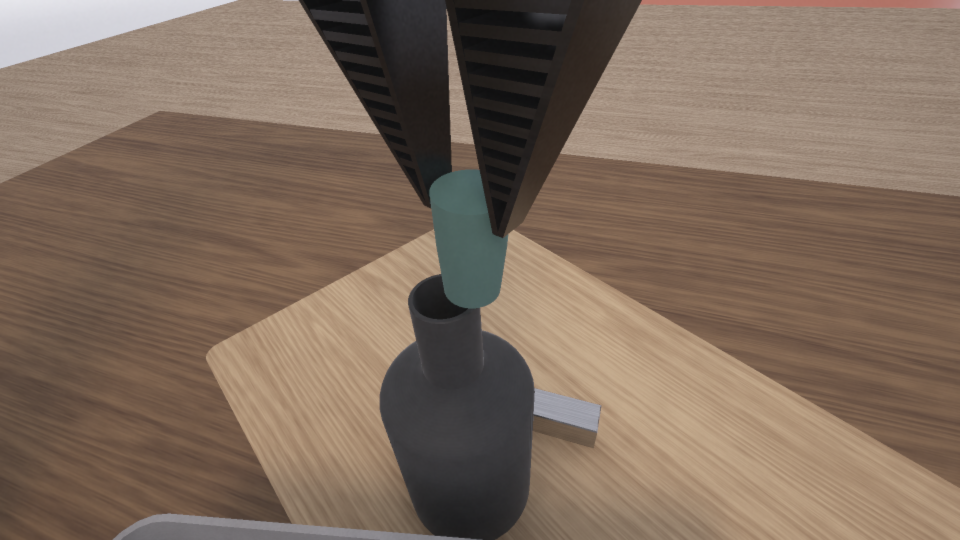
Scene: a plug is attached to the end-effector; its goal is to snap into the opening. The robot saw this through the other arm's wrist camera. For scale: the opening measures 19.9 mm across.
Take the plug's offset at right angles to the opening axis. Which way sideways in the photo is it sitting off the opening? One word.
right

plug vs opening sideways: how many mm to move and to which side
9.1 mm, left

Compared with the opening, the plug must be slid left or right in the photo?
Left

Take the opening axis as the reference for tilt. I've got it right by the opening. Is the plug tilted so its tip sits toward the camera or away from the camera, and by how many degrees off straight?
Tip away from the camera, 2°

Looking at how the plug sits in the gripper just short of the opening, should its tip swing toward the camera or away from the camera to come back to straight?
Its tip should swing 2° toward the camera.

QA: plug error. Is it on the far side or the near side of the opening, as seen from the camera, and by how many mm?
Near side, 6.6 mm

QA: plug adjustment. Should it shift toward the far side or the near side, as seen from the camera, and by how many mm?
Far side, 6.6 mm

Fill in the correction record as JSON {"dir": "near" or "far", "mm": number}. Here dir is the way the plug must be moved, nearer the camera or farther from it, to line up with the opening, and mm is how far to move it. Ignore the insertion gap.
{"dir": "far", "mm": 6.6}

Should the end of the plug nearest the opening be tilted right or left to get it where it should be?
right
